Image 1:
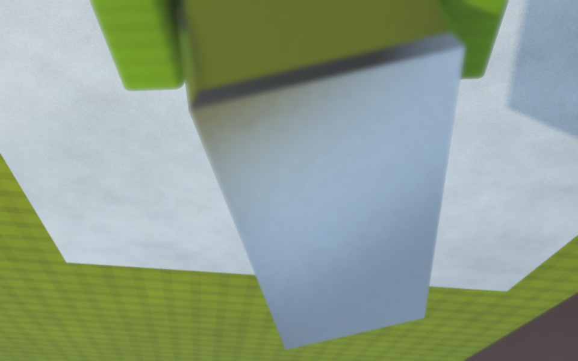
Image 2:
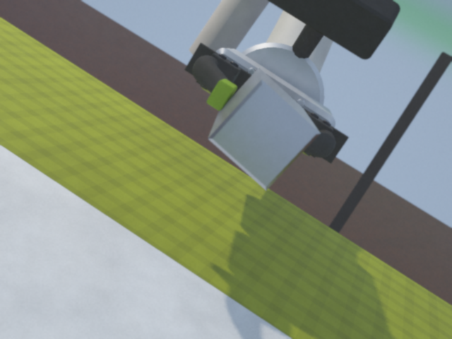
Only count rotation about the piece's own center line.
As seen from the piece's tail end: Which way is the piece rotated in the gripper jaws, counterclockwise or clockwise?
Counterclockwise
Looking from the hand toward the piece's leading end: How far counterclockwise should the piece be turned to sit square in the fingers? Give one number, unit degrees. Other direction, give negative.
-10.1
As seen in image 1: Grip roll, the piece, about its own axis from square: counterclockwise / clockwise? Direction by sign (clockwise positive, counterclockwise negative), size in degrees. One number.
-10.1
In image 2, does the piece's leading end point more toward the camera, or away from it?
Toward
